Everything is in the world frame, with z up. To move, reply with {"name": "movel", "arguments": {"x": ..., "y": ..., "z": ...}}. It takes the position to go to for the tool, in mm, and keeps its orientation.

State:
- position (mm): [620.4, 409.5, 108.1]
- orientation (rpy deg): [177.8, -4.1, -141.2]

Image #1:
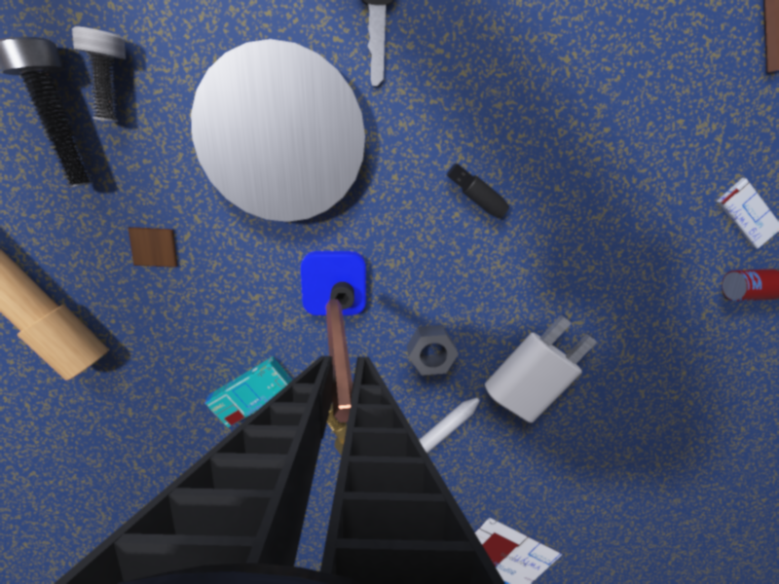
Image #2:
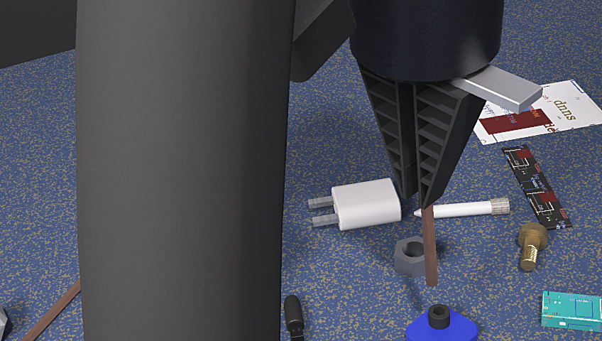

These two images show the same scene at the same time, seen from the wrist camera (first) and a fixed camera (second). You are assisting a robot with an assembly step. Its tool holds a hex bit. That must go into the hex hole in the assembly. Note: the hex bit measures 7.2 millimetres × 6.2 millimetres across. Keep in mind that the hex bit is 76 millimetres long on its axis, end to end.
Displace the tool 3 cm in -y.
{"name": "movel", "arguments": {"x": 620.4, "y": 379.5, "z": 108.1}}
